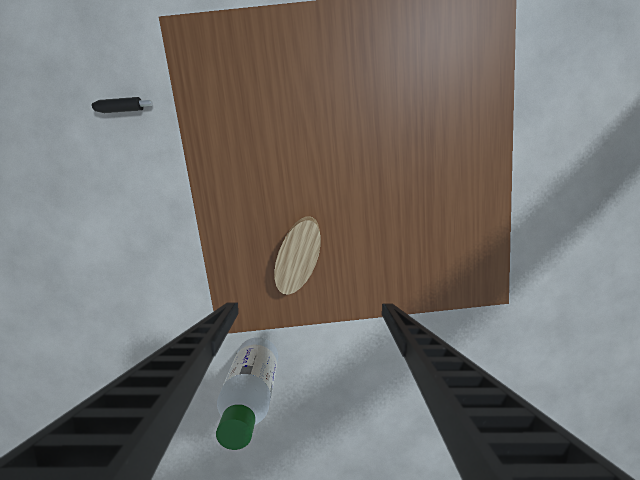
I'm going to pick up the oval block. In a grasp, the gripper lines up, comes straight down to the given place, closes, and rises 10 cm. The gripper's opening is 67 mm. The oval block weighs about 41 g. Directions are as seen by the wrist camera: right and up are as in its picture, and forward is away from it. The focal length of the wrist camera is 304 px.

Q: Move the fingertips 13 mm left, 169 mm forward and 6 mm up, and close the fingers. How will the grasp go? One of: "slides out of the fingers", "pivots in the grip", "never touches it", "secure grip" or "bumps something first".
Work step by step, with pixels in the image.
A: Open fingertips: (269, 265) and (335, 266)
Their height above the table: 12 mm
Way in: clear.
The fingers overlap it by 18 mm from their tips.
Width at the pads: 35 mm
Once gripped, the pads press on it about 10° from head-on.
Weight: about 41 g
Center of mass: (298, 254), 13 mm horizontally from the middle of where it's gripped
The pads can hold that.
Answer: secure grip

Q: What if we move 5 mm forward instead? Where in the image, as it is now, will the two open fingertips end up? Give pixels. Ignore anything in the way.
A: (241, 305) and (379, 307)

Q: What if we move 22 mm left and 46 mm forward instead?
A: (222, 291) and (331, 292)
